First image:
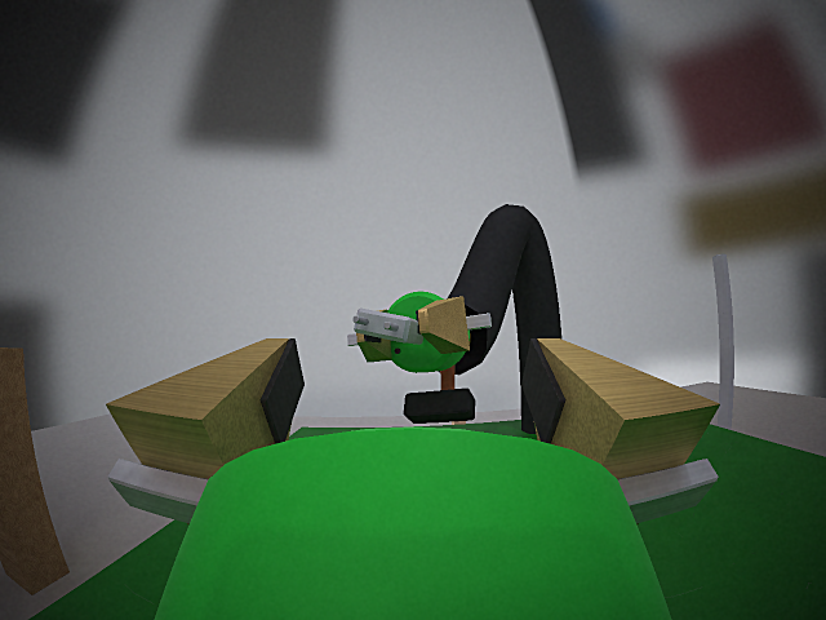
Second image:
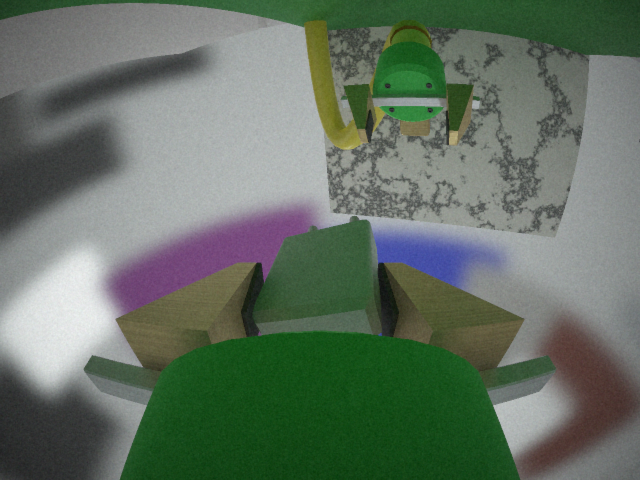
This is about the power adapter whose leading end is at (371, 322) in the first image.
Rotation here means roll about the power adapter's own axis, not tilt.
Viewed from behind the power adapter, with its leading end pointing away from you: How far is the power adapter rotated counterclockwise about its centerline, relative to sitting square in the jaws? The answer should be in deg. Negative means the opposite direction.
18.1

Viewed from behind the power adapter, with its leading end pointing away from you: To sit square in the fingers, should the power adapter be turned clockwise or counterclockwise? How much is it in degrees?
clockwise, 18.1°

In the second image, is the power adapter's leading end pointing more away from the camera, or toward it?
away

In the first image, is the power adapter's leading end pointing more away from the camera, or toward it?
toward

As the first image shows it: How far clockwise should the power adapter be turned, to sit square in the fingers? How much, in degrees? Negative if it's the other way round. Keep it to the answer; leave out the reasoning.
-18.1

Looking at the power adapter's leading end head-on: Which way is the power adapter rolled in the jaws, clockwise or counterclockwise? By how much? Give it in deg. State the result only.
clockwise, 18.1°
